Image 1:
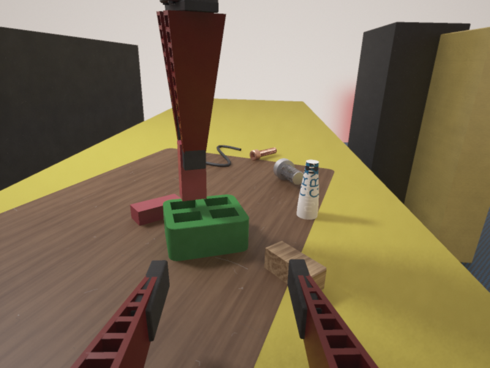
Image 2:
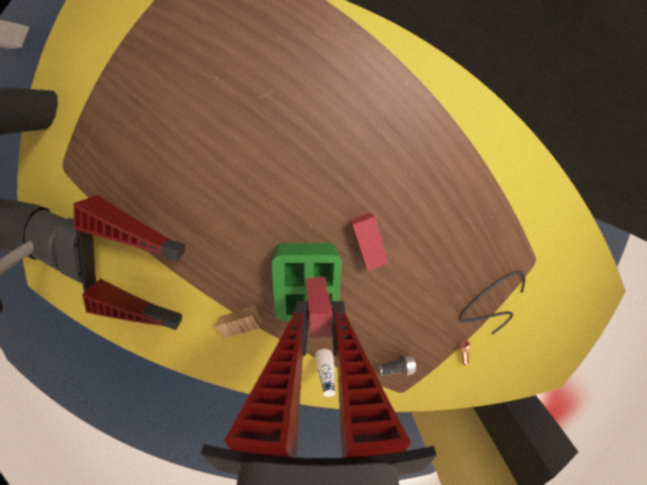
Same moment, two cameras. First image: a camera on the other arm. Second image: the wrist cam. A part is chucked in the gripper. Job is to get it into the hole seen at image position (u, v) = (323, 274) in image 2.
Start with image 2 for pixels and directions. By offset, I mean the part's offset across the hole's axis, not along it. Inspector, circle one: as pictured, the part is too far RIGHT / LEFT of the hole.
Left

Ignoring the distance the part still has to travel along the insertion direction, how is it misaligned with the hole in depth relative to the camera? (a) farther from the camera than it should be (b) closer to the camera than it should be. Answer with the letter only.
a

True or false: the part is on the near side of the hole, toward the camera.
False
